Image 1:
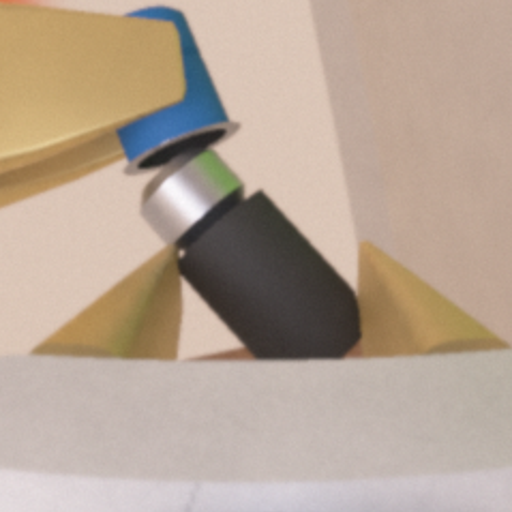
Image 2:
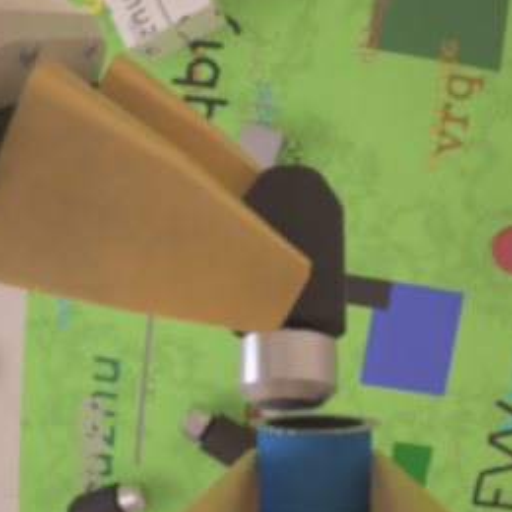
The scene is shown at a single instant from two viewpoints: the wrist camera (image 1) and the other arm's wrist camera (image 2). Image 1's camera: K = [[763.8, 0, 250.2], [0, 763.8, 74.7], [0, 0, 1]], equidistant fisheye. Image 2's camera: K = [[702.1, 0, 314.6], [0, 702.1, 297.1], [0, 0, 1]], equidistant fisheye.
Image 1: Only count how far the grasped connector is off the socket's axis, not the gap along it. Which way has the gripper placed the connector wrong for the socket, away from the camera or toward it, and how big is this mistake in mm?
Toward the camera, 4.7 mm.
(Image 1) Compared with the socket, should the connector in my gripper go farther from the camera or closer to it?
It should go farther from the camera.
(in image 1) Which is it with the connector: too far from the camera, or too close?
Too close to the camera, 4.7 mm.
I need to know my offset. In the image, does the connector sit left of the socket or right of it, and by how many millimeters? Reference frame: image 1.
Left of it, 4.1 mm
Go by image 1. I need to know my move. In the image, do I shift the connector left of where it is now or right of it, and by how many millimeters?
Right of it, 4.1 mm
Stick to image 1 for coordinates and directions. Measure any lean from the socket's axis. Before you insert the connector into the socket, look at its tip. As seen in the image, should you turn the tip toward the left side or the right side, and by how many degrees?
The right side, 19 degrees
